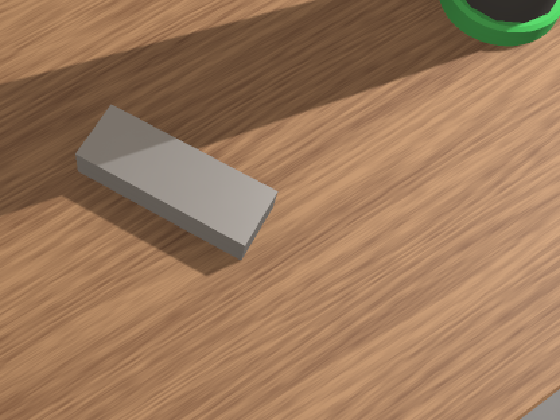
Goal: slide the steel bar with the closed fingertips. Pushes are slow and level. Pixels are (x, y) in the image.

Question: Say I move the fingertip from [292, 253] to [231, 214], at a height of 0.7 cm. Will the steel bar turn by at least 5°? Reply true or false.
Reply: false
